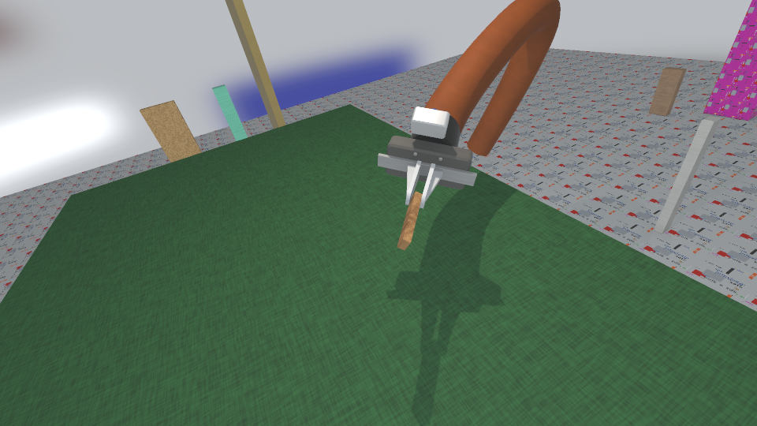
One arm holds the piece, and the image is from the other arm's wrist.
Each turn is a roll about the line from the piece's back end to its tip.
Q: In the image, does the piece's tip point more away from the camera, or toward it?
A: toward
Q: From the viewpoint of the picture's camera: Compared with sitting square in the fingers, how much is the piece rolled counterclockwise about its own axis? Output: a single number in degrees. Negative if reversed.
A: -18
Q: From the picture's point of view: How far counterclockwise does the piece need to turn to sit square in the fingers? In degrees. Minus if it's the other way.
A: 18
